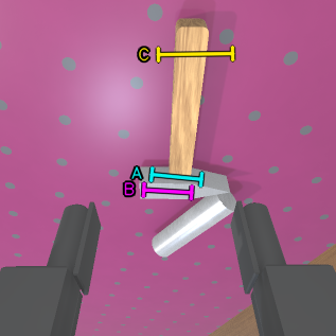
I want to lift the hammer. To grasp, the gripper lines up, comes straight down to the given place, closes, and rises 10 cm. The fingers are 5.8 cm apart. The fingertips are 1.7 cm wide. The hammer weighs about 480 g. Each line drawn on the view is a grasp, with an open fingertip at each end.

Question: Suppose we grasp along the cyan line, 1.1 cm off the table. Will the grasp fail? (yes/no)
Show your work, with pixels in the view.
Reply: Open fingertips: (151, 174) and (201, 179)
Way in: a finger hits the hammer at (201, 193).
Answer: yes
